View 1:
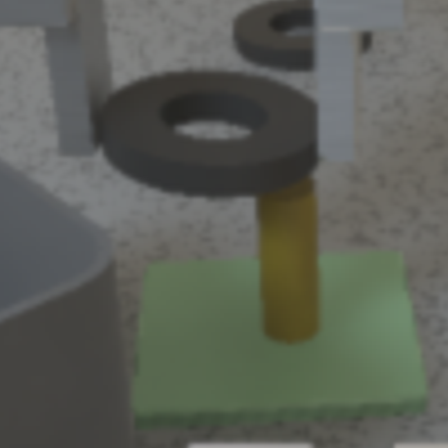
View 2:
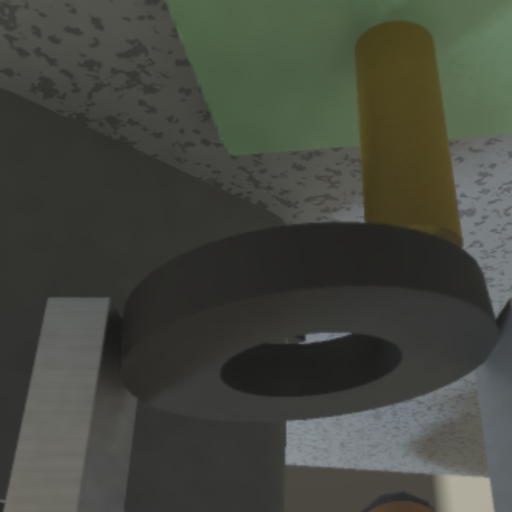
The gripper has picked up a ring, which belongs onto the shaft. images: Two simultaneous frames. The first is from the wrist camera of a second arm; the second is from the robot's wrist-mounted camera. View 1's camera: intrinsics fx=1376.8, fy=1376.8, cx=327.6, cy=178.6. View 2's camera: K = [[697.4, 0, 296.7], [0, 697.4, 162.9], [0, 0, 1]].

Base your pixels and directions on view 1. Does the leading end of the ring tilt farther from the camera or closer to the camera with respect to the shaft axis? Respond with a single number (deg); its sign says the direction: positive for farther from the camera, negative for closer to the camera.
-1.0
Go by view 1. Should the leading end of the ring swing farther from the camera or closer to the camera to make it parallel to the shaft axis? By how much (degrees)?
farther, 1.0°
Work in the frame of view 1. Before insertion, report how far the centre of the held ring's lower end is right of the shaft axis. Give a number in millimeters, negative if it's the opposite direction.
-16.5
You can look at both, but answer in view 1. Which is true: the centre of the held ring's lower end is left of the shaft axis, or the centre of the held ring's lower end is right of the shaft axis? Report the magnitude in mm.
left, 16.5 mm
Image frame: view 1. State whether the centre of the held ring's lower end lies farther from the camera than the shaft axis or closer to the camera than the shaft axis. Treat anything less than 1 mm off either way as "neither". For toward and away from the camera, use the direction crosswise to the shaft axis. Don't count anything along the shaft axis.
farther
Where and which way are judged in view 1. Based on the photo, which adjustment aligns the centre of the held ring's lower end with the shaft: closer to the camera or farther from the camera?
closer
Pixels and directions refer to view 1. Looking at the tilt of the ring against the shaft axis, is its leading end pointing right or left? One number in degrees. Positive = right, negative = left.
-5.6
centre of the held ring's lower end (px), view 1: (212, 146)
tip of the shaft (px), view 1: (285, 185)
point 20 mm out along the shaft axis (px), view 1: (282, 109)
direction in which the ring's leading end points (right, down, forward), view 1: [-0.07, 0.88, 0.46]
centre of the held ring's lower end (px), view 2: (305, 311)
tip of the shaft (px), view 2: (414, 247)
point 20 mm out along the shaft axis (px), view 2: (427, 379)
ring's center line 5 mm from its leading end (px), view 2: (309, 344)
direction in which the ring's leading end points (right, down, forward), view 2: [-0.09, -0.81, 0.57]
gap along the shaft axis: 10.2 mm
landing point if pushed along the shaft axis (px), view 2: (305, 248)
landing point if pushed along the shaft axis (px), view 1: (215, 184)
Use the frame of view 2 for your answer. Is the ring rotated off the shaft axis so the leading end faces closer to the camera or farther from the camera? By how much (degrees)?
farther, 1.3°
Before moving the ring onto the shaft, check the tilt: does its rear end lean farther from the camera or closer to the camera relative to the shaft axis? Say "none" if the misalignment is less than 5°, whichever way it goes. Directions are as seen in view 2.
none
